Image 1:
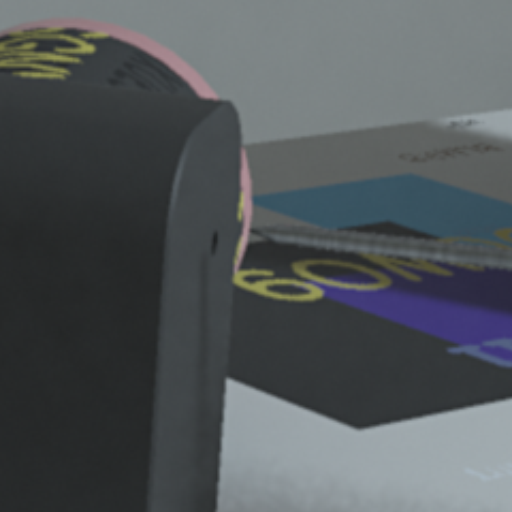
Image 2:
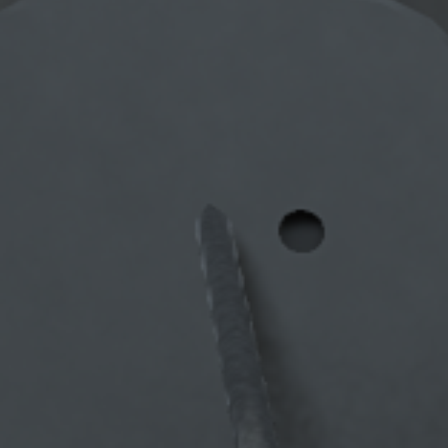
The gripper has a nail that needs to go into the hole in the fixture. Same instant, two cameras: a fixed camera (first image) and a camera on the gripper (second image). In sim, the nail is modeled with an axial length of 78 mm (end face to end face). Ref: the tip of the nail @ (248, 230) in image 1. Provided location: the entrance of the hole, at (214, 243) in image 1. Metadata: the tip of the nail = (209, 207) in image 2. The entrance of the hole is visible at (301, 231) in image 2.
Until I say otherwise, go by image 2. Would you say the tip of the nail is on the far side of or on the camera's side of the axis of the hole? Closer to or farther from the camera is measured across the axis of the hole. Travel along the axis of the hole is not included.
Camera's side
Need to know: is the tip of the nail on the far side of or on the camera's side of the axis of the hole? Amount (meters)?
0.0019 m to the camera's side
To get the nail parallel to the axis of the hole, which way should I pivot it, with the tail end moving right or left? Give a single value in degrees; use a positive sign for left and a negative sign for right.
9
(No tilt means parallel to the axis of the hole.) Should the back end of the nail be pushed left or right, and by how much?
Left, 9°
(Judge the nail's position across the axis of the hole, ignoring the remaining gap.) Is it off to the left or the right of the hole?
left
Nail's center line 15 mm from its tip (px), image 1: (403, 247)
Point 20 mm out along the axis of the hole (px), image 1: (414, 271)
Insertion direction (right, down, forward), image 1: [-0.93, -0.10, 0.35]
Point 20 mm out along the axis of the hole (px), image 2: (276, 375)
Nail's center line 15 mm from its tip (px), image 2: (231, 316)
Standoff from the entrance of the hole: 0.0043 m
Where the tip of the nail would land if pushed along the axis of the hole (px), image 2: (216, 179)
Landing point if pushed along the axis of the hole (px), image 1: (206, 224)
